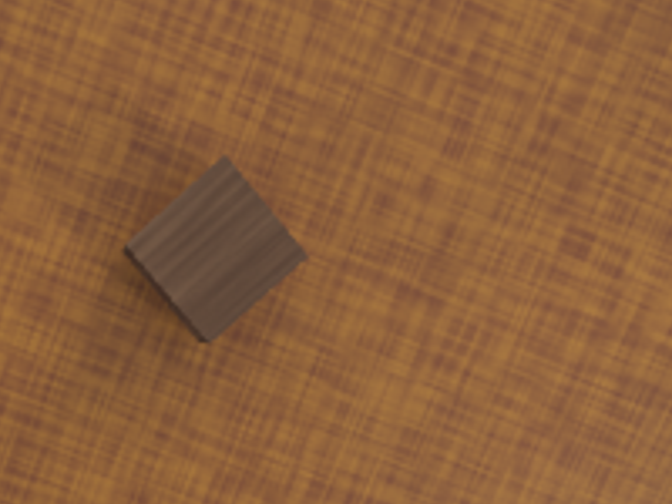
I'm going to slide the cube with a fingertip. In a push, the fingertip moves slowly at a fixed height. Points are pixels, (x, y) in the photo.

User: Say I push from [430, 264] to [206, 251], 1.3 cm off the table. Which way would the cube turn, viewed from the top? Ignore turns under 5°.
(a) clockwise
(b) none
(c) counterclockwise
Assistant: b
